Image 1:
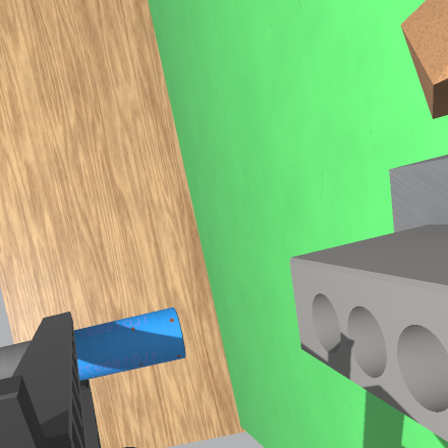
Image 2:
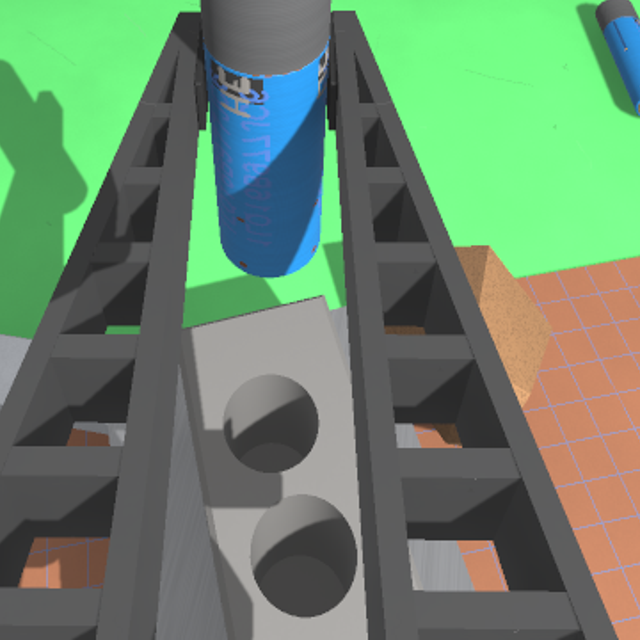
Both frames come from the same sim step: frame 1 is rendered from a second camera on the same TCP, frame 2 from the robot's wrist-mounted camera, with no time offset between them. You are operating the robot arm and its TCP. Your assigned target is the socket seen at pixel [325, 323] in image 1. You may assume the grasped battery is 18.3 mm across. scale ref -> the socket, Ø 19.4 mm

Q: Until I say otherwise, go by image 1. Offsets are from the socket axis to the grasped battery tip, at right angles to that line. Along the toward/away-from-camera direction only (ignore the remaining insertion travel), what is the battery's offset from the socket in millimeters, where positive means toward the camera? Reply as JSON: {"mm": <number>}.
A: {"mm": -12.7}

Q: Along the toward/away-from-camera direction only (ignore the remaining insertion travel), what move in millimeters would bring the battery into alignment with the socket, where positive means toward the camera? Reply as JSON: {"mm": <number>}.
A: {"mm": 12.7}

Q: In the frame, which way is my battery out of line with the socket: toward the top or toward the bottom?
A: top
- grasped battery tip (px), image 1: (179, 332)
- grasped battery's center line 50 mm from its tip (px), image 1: (42, 363)
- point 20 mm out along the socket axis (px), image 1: (260, 338)
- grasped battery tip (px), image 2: (270, 234)
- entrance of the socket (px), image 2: (270, 421)
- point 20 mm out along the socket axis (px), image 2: (269, 374)
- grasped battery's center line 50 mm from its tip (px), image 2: (266, 30)
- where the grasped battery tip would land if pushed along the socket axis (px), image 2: (272, 350)
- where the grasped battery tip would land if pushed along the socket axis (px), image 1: (305, 303)
